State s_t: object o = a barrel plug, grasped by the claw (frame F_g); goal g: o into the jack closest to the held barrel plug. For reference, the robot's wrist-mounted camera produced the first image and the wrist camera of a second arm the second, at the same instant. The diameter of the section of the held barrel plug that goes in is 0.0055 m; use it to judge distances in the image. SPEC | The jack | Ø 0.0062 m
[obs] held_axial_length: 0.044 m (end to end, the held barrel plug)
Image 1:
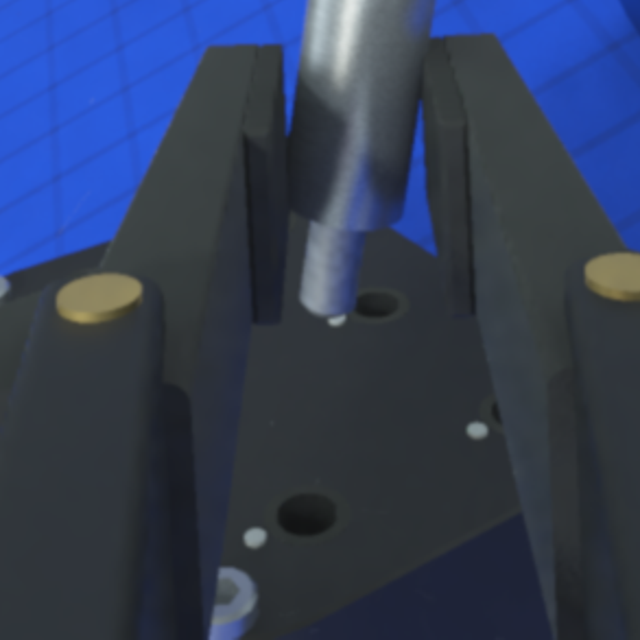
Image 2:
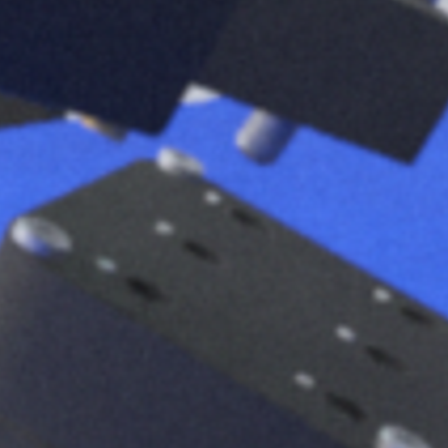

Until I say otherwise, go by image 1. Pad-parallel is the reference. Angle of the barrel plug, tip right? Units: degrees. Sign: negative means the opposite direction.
-10.9
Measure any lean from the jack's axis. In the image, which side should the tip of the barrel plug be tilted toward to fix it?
Right
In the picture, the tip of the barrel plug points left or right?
left
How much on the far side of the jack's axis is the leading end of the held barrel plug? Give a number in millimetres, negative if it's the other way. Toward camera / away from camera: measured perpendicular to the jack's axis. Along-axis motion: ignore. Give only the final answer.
1.9
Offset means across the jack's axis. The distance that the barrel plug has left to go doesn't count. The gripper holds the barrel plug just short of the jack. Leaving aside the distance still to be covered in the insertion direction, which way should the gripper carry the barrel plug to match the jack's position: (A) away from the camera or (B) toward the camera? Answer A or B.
B
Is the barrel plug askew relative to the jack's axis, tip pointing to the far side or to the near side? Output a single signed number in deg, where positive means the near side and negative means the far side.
1.6
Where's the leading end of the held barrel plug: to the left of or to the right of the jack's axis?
right
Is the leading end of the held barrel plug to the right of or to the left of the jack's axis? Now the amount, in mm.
3.1 mm right
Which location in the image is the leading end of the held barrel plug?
[326, 308]
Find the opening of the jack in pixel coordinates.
[307, 514]
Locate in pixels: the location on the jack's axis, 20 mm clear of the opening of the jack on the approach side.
[295, 325]
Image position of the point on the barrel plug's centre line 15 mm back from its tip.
[347, 162]
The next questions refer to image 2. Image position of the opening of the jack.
[146, 290]
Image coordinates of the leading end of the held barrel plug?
[251, 155]
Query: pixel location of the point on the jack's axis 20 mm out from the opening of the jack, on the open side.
[222, 143]
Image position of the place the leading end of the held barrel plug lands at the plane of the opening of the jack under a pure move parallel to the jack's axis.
[172, 305]
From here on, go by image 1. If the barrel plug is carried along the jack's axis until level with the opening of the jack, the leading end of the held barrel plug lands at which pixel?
[337, 499]
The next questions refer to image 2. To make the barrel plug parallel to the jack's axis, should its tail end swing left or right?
left
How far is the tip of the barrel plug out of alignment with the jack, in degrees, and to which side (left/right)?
9.6 degrees, left
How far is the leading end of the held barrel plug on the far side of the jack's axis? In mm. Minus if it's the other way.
-0.4
